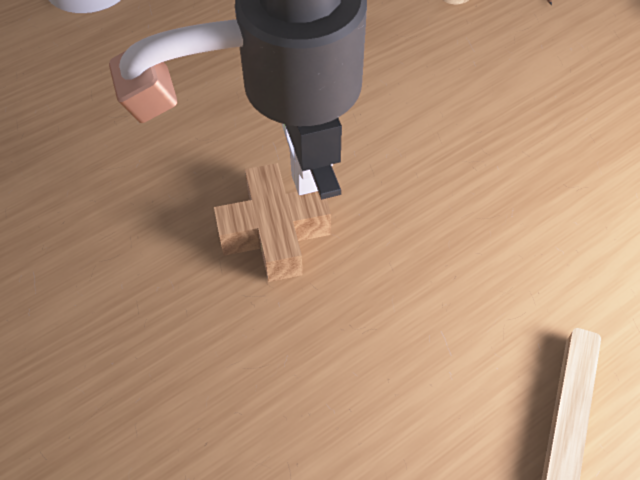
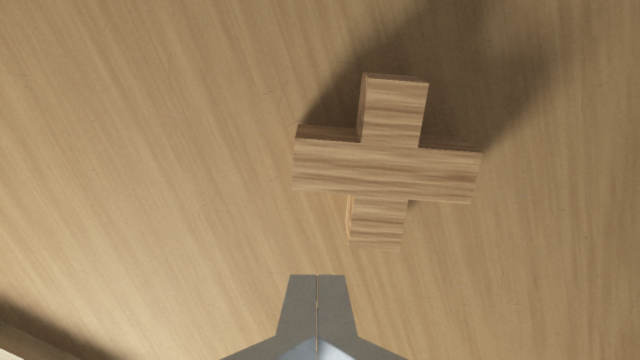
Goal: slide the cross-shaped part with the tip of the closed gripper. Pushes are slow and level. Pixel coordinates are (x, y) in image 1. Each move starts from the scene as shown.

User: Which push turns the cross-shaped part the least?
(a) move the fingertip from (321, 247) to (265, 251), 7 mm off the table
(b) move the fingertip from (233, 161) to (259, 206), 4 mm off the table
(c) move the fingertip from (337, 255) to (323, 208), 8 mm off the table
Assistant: (b)
